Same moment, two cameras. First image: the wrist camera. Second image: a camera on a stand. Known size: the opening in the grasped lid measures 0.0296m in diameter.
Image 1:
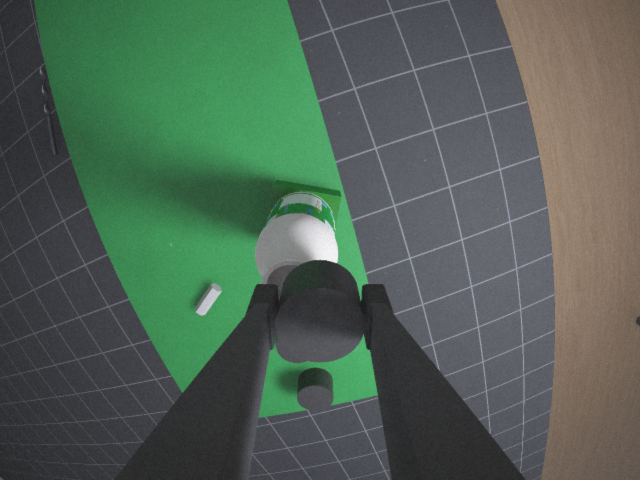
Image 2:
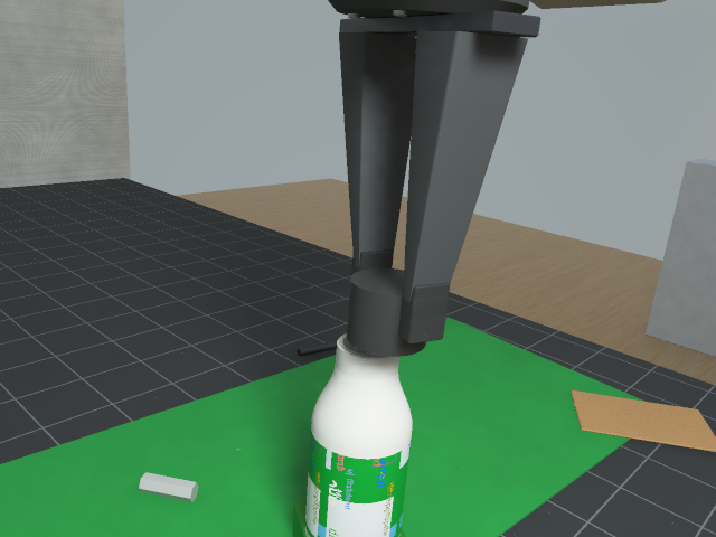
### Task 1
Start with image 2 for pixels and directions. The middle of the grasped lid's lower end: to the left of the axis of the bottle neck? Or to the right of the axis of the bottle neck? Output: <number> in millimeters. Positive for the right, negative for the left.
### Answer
7.4
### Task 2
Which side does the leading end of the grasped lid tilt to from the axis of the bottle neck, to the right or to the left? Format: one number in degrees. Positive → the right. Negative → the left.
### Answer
0
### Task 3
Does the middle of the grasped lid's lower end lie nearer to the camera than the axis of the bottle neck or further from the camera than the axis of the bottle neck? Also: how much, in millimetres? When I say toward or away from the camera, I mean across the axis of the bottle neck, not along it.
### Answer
Nearer, 11.3 mm
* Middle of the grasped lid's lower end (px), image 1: (320,294)
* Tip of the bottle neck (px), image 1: (291,288)
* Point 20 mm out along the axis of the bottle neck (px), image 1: (287,309)
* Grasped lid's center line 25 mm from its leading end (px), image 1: (320,325)
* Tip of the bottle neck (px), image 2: (368,343)
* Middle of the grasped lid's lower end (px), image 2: (386,339)
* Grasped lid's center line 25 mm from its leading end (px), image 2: (391,284)
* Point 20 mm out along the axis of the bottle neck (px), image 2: (372,301)
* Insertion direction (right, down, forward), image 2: [-0.07, 0.95, 0.31]
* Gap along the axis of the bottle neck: 7.9 mm
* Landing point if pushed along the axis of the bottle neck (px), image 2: (384,355)
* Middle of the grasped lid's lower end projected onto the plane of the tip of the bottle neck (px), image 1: (320,286)
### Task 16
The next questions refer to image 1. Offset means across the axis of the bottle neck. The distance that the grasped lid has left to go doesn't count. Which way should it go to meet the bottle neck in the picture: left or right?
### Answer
Left
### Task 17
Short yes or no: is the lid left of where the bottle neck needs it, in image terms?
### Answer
No
